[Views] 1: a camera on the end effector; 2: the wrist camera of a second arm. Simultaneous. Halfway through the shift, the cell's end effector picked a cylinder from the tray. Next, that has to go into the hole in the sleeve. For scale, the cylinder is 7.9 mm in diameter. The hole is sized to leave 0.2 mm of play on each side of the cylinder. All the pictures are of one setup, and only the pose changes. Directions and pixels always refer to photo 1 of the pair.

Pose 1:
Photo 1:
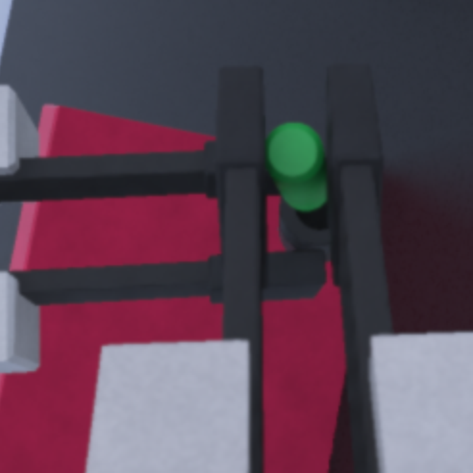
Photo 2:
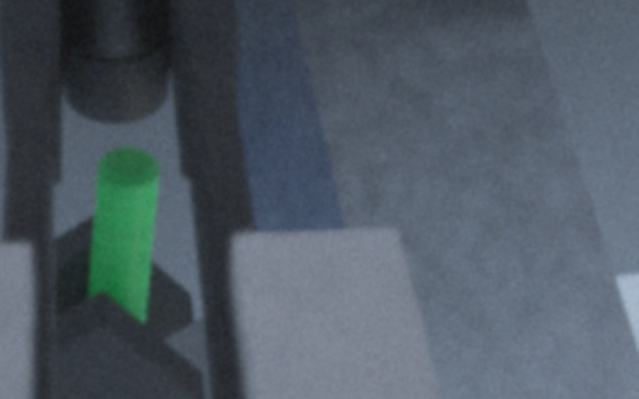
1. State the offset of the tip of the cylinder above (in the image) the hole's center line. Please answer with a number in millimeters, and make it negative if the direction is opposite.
1
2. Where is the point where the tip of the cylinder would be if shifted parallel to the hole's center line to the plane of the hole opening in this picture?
(304, 197)
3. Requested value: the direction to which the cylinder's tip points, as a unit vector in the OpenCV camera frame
[0.02, 0.19, 0.98]

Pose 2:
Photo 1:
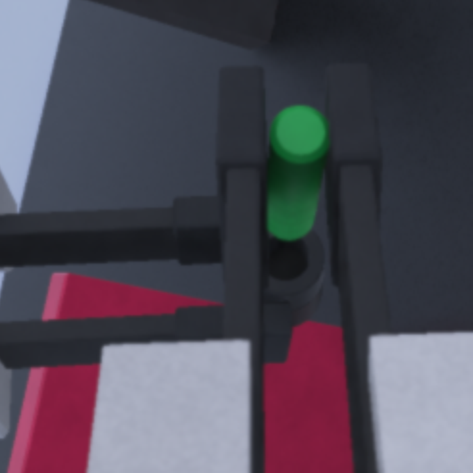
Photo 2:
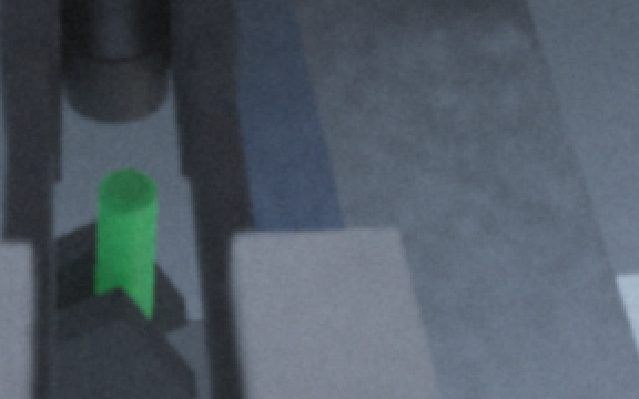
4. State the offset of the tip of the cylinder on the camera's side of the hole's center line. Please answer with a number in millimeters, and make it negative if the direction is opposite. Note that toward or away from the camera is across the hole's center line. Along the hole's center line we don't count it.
-1
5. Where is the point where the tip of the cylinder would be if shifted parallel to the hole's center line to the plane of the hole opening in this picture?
(288, 249)
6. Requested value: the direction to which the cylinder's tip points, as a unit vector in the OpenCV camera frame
[-0.08, 0.39, 0.92]
